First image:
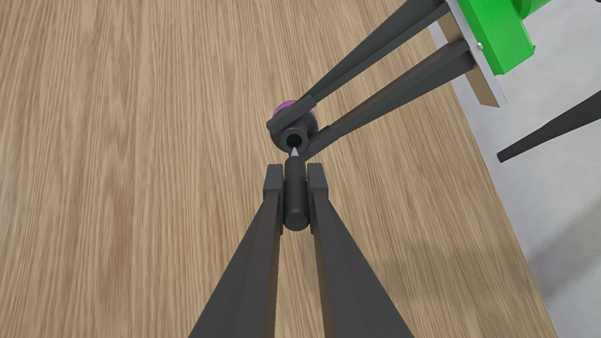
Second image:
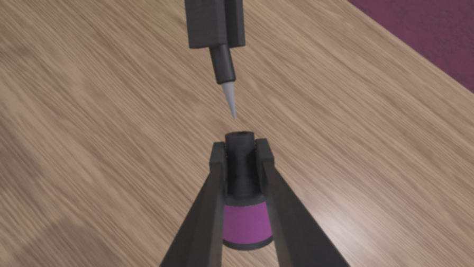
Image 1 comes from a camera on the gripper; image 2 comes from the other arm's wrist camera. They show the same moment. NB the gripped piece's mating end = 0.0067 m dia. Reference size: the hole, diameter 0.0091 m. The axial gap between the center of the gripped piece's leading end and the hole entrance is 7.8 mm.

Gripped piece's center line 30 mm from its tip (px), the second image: (222, 62)
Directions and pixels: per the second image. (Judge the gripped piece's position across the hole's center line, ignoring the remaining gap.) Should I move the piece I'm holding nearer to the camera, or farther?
I should move it nearer.
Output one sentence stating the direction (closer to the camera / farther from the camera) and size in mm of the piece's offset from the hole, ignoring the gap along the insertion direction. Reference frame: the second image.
The piece is 1.0 mm farther from the camera.
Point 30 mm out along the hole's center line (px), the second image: (234, 76)
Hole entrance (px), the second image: (239, 133)
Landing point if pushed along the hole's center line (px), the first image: (294, 145)
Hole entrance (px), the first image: (294, 141)
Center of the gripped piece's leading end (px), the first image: (294, 148)
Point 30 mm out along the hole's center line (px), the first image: (294, 155)
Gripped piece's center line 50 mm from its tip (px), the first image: (295, 196)
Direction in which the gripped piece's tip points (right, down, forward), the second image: [0.22, 0.97, 0.09]
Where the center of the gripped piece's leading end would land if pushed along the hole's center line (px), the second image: (236, 133)
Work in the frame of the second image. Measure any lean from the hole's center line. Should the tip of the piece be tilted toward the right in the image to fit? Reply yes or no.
no
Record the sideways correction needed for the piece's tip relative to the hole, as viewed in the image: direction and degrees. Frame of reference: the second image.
Left, 8°
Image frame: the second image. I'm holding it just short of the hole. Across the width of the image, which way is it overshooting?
To the left.
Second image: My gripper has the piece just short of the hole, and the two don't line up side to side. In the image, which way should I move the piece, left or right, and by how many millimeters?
Right, 1.8 mm
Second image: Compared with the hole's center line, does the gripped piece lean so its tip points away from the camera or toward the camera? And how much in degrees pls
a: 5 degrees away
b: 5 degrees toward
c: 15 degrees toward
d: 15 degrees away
b
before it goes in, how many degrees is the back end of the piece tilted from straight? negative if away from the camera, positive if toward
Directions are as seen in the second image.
-5°
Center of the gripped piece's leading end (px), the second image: (234, 119)
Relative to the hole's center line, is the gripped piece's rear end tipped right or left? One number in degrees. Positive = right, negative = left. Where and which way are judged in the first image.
0
